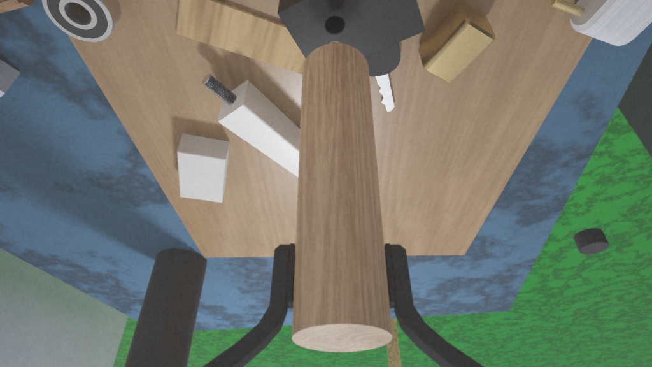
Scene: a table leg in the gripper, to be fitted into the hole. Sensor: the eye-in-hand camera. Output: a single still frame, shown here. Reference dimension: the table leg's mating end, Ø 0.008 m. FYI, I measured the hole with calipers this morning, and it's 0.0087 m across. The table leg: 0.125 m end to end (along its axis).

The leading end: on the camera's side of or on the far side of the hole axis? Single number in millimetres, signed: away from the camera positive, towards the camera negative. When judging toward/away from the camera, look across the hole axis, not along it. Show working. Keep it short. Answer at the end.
Leading end at (334, 48), hole at (335, 25)
Gap along the axis ≈ 11.9 mm
Pushed straight in, it lands at (334, 33)
Its miss has a component of 8.3 px away from the camera
Scale that way ≈ 1.99 px/mm
Offset = 8.3 / 1.99 = 4.2 mm
Final answer: 4.2

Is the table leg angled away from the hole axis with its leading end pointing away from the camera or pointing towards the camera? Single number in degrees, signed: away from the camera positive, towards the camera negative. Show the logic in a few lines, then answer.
If it were straight, the table leg would be seen about 34° from end-on
It's seen about 34° from end-on
Its rear end leans 34 - 34 = 0°
Final answer: 0

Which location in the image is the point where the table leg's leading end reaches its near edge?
(334, 40)

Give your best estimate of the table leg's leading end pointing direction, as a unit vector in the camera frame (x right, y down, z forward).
[0.00, -0.80, 0.60]

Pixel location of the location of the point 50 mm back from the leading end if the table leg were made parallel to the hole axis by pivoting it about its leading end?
(336, 127)
